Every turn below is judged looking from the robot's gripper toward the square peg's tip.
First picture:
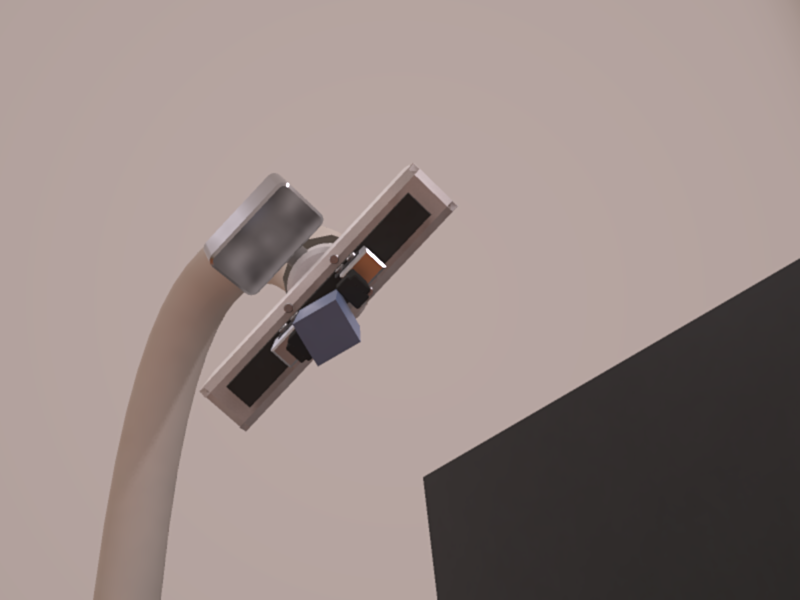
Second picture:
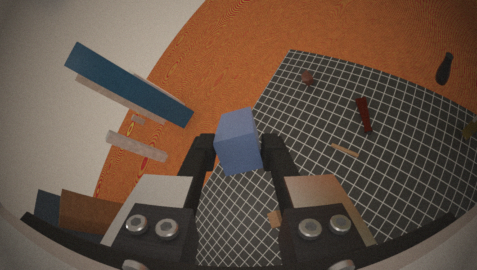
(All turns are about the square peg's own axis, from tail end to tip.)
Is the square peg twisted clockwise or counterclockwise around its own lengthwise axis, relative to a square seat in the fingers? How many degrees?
16.8° counterclockwise

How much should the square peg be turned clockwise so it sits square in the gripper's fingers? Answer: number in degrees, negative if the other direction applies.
16.8
